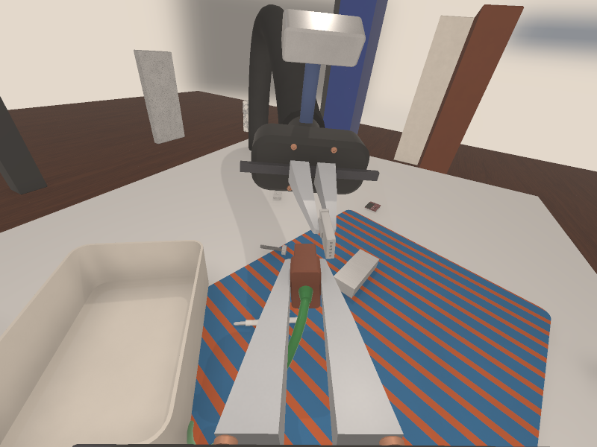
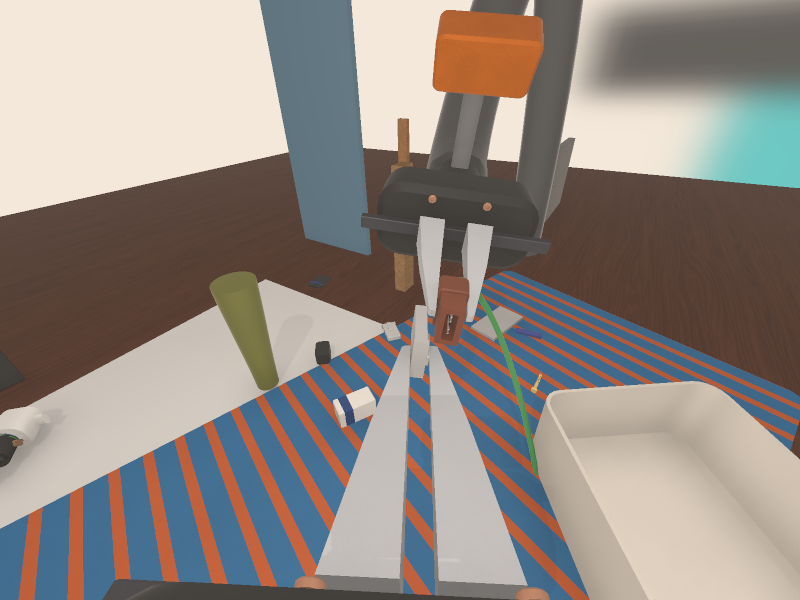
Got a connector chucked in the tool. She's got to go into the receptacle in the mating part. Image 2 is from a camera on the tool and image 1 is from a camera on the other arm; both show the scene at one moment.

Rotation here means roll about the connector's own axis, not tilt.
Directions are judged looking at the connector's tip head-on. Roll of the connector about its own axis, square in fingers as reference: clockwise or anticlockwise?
anticlockwise
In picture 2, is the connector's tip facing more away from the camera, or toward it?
away
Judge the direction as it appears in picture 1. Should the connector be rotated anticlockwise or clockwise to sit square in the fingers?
clockwise
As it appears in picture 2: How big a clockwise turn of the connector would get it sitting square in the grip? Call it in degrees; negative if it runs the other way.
-8
